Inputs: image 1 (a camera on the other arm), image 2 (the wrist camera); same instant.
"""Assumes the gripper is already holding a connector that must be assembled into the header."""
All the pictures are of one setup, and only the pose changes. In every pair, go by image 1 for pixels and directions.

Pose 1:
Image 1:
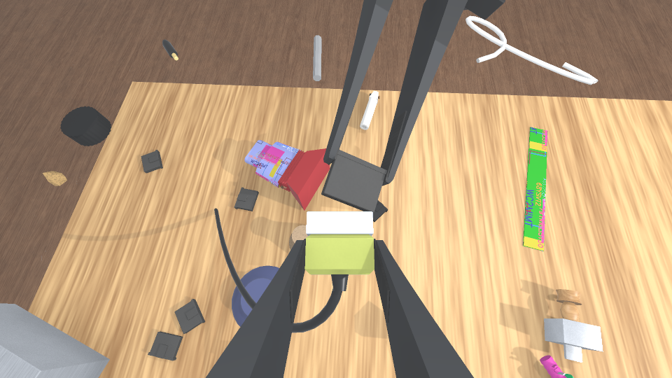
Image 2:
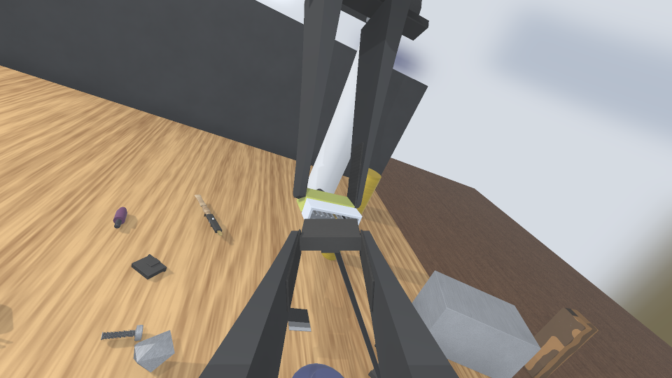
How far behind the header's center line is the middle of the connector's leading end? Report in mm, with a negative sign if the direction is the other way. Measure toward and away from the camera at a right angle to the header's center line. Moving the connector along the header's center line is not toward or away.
0
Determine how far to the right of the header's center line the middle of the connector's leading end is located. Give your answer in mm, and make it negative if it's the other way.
3
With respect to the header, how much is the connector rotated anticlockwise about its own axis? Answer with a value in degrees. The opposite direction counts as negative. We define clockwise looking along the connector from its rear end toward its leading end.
19
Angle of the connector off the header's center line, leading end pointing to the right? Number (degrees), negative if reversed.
-18
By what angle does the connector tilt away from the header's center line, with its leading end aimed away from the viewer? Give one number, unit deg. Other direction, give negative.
2
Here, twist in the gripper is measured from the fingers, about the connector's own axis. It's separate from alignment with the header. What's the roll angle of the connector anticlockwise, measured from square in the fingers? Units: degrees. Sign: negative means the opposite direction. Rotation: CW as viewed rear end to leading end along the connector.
0
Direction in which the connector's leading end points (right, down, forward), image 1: [-0.31, 0.92, -0.24]
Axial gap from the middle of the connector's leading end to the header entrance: 4 mm

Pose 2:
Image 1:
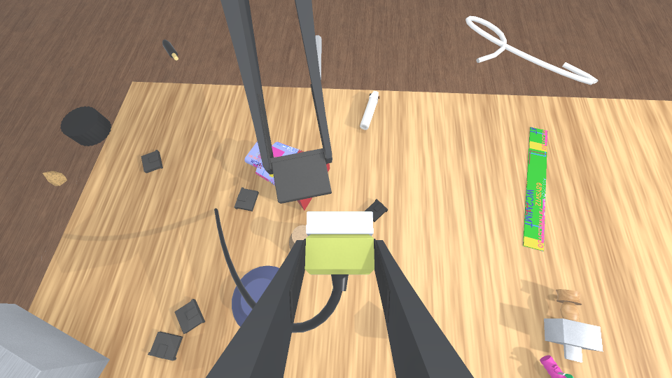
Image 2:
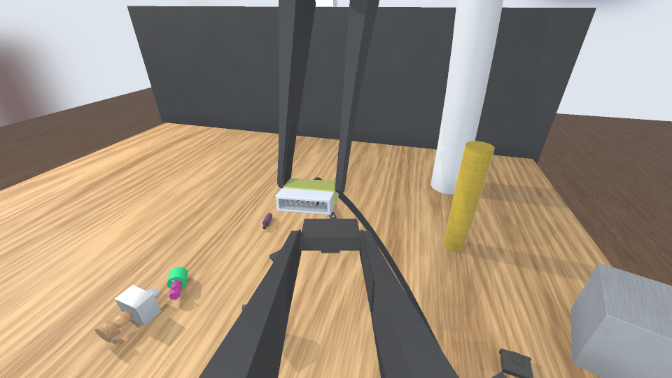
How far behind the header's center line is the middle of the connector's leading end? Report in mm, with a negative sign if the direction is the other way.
5
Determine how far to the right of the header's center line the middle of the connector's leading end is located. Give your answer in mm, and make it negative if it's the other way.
-14
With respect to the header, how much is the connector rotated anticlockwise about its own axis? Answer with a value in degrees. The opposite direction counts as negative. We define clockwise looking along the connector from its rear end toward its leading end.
-1
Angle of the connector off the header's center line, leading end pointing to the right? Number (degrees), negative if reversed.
12
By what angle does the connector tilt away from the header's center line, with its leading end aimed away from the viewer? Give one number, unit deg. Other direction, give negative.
7
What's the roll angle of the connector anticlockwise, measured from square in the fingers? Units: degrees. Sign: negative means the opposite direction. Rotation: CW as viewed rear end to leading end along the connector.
0
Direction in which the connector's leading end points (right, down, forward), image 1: [0.20, 0.97, -0.16]
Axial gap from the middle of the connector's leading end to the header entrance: 8 mm

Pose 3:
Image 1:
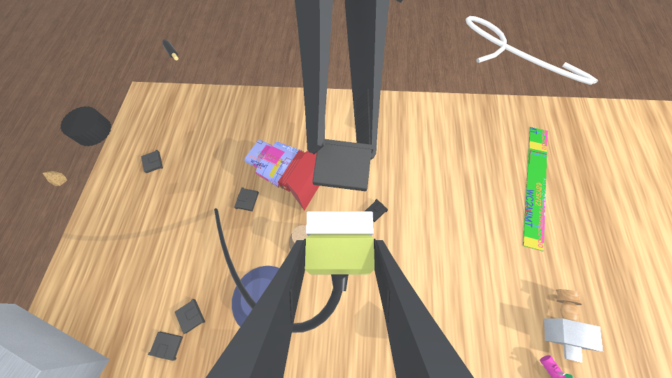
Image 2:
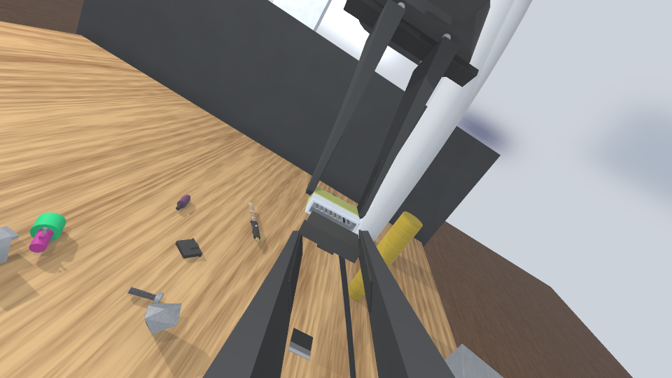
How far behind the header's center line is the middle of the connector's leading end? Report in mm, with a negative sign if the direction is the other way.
0
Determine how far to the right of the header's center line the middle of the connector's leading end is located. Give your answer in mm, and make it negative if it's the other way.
0
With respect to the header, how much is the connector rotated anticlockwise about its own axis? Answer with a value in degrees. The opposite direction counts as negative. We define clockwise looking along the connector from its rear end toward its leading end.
1
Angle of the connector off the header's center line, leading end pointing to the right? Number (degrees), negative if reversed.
-7
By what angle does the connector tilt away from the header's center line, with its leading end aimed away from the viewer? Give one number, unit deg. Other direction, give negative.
4
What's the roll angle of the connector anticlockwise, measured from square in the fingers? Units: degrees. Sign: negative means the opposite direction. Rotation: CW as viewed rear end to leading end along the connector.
-28
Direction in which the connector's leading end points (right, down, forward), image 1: [-0.12, 0.97, -0.23]
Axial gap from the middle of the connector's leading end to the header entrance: 11 mm
